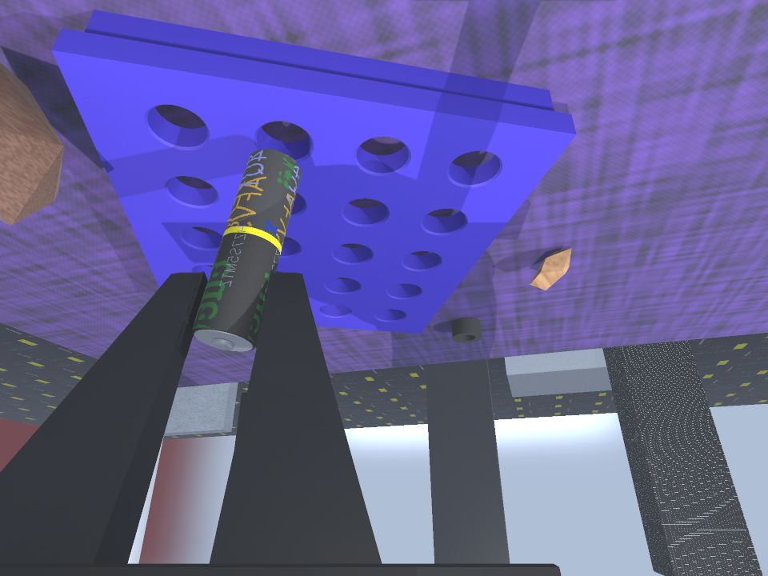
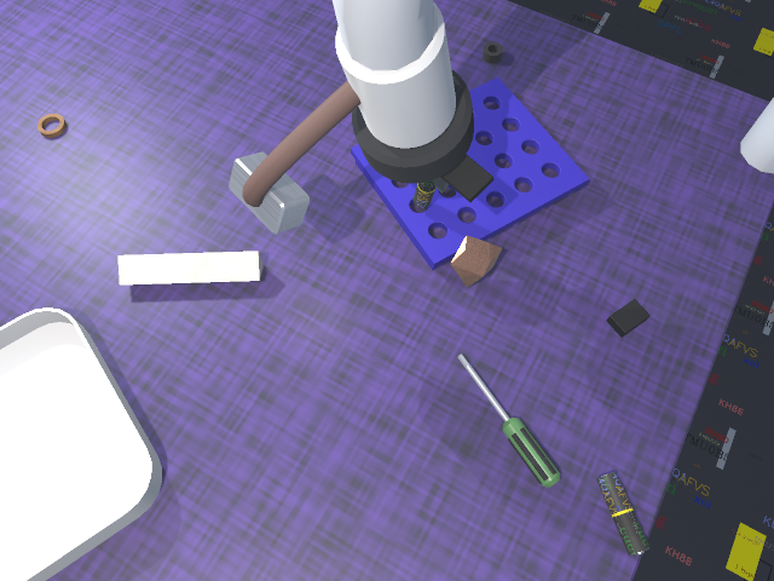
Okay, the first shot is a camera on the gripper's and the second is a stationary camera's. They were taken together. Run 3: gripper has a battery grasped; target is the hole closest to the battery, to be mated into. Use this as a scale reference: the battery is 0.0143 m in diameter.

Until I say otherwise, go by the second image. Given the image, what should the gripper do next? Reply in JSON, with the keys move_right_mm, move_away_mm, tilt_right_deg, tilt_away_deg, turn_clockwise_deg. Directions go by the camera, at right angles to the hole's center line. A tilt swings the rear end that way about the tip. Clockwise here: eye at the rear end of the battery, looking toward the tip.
{"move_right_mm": -2.1, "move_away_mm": 0.5, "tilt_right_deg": -6, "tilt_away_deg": 5, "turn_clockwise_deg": 0}
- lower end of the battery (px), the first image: (275, 166)
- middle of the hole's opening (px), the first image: (283, 143)
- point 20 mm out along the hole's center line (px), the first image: (277, 202)
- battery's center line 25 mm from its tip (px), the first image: (251, 245)
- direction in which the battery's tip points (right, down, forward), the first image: [0.14, -0.89, 0.45]
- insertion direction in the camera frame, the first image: [0.00, -0.89, 0.46]
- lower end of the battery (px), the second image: (422, 200)
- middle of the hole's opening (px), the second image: (419, 204)
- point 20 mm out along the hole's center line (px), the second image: (420, 190)
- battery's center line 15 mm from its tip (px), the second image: (425, 190)
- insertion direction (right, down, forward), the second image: [0.00, 0.44, 0.90]
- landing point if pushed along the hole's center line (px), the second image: (421, 205)
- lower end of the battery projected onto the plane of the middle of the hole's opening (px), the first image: (277, 146)
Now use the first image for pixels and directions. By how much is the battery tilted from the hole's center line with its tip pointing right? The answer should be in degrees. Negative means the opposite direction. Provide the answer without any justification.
+7
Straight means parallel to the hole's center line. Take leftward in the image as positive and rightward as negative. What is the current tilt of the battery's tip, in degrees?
-7°
